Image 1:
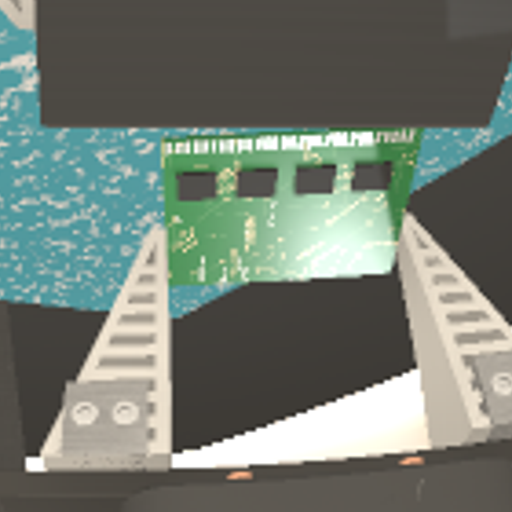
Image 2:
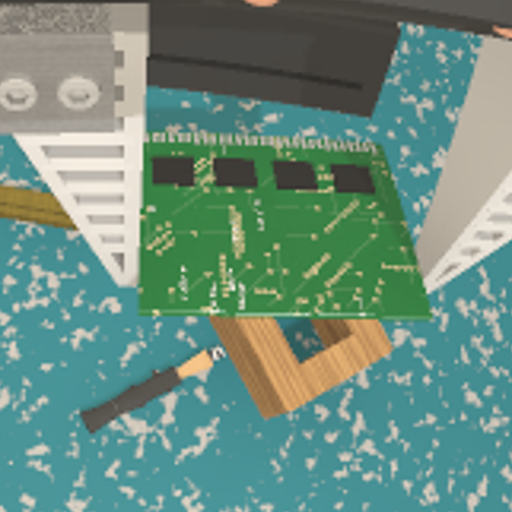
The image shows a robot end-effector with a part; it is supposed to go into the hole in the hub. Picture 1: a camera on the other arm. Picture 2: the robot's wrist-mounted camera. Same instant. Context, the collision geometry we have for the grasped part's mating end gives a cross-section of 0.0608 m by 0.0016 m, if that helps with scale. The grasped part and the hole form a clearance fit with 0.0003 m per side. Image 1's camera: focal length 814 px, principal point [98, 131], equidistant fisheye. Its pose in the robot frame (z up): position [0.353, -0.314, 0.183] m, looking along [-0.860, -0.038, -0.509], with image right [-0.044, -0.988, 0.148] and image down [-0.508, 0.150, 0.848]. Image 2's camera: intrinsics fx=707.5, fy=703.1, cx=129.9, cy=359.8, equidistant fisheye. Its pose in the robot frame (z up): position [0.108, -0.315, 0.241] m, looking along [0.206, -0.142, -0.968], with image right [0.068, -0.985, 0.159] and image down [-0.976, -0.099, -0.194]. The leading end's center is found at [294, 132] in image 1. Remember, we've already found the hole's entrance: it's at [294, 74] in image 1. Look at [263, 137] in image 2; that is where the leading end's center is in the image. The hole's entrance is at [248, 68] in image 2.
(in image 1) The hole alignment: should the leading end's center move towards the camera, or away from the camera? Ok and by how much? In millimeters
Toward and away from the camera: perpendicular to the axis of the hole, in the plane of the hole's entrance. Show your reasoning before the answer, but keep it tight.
Image 1: leading end at [294, 132], hole at [294, 74]
Image 2: leading end at [263, 137], hole at [248, 68]
Let g be the gap along the axis, d the offset away from image 1's camera, and s the offset to the right in image 1
s ≈ 2.3 mm
In image 1 it looks 12.7 mm out along the axis: 0.83 g - 0.55 d = 12.7
In image 2 it looks 17.0 mm out along the axis: 0.55 g + 0.83 d - 0.09 s = 17.0
Solving: g = 20.2 mm, d = 7.4 mm
Answer: towards, 7.4 mm
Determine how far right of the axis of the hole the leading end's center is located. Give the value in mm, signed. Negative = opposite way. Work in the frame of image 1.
2.3
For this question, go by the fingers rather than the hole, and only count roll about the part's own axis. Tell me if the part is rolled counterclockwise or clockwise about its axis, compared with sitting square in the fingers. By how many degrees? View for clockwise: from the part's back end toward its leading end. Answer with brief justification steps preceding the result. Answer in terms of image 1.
Across its leading end, its midline runs from [164, 139] to [419, 125]
Square in the fingers, that would run from [164, 139] to [419, 125]
So it's rolled about 0°
Answer: 0 degrees
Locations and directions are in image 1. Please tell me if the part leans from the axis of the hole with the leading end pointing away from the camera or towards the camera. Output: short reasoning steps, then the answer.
Leading end at [294, 132]
50 mm back along its center line: [281, 272]
If it were straight, that would be at [264, 279]
The difference has a component of 9.7 px away from the camera
At about 2.76 px/mm, that's 9.7 / 2.76 = 3.5 mm
Its back end leans asin(3.5 / 50) = 4° that way, so its leading end points towards the camera
Answer: towards
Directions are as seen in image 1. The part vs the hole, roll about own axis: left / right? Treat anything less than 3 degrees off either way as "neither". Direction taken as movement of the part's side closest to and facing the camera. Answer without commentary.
neither
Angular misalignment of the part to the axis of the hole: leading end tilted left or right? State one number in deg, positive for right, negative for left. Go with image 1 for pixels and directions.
-5
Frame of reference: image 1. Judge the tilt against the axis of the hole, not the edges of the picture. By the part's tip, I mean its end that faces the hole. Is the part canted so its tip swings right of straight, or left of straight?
Left
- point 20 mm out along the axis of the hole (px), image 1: [281, 150]
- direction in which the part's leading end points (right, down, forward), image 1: [-0.10, -0.75, -0.65]
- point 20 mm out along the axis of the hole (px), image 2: [249, 113]
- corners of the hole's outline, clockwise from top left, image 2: [131, 51], [361, 83], [359, 90], [130, 58]
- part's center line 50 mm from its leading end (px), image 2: [290, 305]
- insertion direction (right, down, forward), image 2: [0.10, -0.84, 0.54]
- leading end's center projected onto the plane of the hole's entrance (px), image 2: [260, 90]
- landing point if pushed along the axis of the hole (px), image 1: [308, 57]
